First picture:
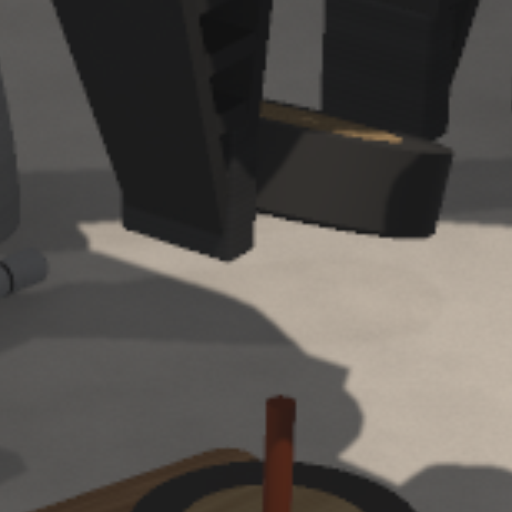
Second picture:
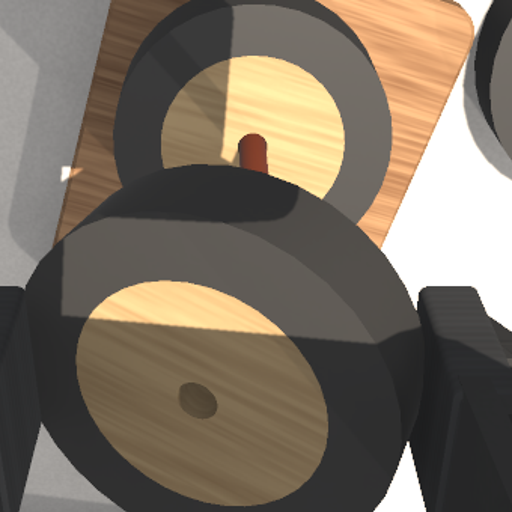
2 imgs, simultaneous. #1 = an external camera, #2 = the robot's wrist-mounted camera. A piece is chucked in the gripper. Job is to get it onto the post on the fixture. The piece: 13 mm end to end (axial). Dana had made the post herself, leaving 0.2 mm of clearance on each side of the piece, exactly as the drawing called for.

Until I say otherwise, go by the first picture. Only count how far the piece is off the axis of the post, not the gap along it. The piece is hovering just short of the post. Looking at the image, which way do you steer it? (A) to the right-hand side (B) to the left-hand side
A
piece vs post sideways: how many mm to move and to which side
1.0 mm, right
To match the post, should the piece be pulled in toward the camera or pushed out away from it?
Pulled in
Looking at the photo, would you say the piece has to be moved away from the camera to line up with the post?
No
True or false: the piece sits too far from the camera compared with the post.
True
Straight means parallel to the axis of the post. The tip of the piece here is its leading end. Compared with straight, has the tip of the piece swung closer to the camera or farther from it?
closer
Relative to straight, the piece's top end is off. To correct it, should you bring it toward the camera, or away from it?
toward
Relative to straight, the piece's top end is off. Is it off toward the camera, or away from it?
away
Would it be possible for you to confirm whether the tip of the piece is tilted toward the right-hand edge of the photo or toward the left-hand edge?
It is tilted toward the left-hand edge.
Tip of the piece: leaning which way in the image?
Left
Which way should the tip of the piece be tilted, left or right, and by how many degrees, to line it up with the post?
Right, 11 degrees
